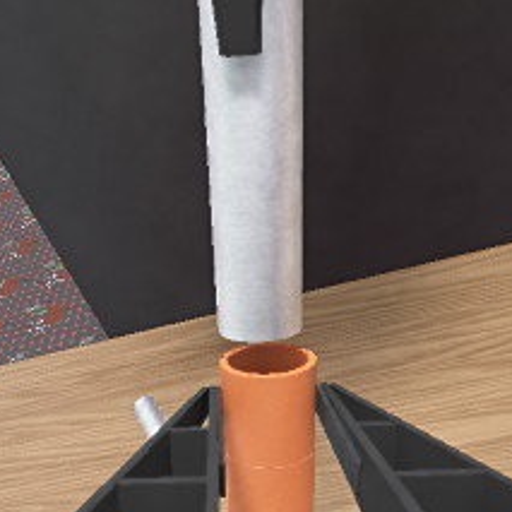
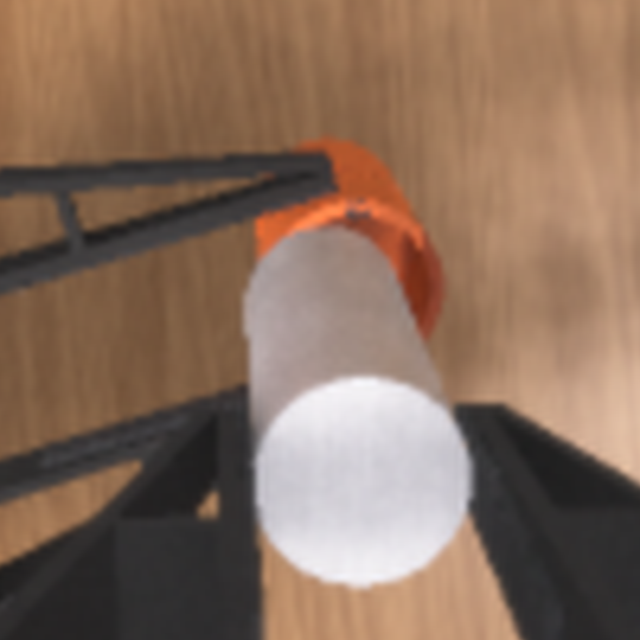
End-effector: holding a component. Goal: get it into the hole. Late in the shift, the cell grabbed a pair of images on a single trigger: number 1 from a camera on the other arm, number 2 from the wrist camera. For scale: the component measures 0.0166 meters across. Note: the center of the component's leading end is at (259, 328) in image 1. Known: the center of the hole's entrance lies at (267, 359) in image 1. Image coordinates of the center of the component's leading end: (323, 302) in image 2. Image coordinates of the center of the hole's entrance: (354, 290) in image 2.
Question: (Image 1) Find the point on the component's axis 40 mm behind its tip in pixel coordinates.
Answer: (253, 102)
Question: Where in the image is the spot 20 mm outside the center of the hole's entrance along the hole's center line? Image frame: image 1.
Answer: (265, 263)
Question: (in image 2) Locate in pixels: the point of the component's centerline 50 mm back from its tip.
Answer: (354, 448)
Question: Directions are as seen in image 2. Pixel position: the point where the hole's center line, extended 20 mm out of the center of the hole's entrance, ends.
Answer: (370, 335)
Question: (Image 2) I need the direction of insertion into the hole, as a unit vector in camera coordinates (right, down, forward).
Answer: [-0.02, -0.35, 0.94]
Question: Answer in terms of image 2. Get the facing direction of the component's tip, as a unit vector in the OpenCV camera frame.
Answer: [-0.01, -0.35, 0.94]
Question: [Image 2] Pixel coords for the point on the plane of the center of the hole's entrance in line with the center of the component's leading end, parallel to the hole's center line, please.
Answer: (319, 285)
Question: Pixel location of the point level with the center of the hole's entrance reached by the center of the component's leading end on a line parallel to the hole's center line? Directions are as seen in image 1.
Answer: (260, 366)
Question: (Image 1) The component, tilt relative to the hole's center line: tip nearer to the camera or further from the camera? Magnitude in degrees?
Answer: further, 1°
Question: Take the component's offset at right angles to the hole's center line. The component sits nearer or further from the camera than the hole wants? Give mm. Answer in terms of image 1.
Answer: Nearer, 3.8 mm.
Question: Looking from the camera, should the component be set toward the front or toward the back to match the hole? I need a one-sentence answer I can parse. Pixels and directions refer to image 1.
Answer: It should be set toward the back.
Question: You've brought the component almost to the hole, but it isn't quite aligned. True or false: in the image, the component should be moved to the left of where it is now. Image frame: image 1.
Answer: False
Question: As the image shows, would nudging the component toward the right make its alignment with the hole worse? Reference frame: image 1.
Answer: No
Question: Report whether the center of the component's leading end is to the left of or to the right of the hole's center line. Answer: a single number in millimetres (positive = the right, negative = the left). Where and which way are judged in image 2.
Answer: -4.0
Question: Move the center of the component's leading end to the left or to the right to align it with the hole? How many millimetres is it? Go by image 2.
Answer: right, 4.0 mm
